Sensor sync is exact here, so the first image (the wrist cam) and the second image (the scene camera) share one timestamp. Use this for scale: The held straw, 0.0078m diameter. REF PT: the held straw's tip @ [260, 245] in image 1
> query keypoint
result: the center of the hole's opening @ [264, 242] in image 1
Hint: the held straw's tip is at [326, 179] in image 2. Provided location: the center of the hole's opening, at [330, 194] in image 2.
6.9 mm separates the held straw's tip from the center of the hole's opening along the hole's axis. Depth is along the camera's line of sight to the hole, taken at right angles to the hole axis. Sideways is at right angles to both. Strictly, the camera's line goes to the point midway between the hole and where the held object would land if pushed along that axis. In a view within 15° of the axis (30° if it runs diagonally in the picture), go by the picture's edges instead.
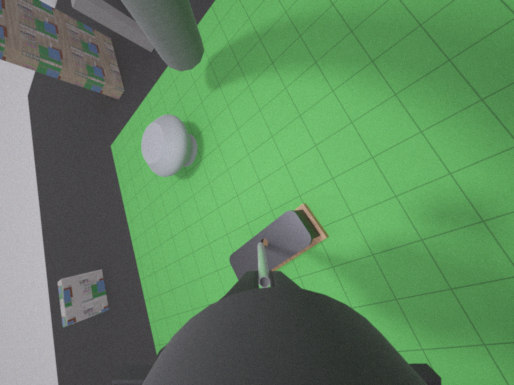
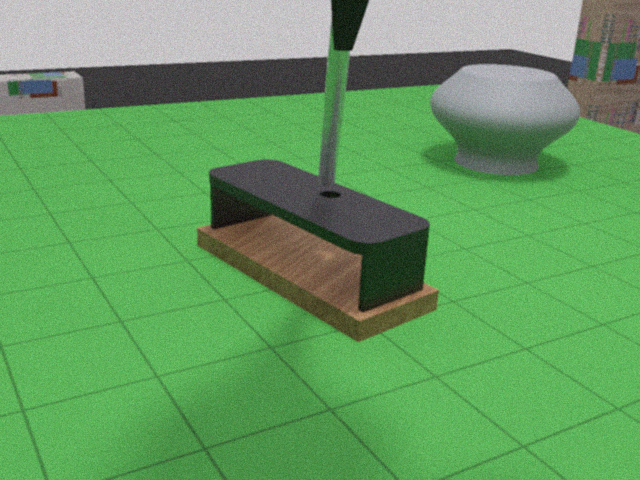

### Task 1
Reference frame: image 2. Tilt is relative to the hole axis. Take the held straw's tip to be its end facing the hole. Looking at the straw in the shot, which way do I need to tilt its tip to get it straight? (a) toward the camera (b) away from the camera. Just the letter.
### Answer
a
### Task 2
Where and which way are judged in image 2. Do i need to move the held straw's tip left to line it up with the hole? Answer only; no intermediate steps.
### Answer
No
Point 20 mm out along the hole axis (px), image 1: [254, 246]
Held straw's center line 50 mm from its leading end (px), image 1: [262, 259]
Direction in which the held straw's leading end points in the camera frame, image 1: [-0.01, 0.00, 1.00]
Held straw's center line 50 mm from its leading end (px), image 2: [334, 101]
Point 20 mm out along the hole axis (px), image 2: [332, 151]
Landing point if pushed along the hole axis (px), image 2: [326, 194]
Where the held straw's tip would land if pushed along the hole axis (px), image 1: [264, 244]
